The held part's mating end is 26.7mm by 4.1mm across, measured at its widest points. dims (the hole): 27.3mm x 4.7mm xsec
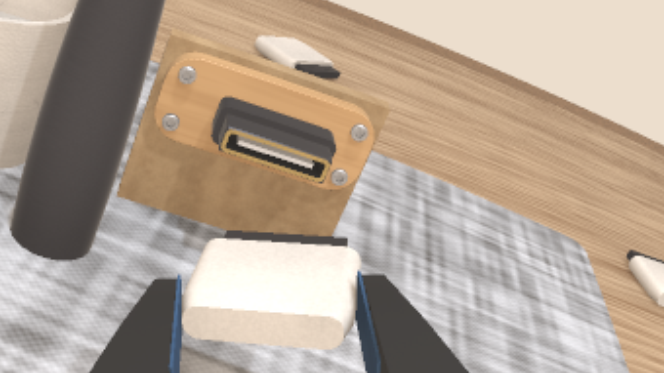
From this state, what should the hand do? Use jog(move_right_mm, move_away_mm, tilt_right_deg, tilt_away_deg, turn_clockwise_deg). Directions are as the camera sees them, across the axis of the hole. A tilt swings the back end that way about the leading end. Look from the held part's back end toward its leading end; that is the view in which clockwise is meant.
jog(-0.3, 1.3, 10, 5, 21)

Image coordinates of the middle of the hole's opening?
(275, 156)

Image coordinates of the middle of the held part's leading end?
(286, 241)

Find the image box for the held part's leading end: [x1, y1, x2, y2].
[226, 229, 347, 253]

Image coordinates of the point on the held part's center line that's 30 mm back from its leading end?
(266, 310)

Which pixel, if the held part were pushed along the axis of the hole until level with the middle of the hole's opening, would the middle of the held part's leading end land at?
(276, 151)
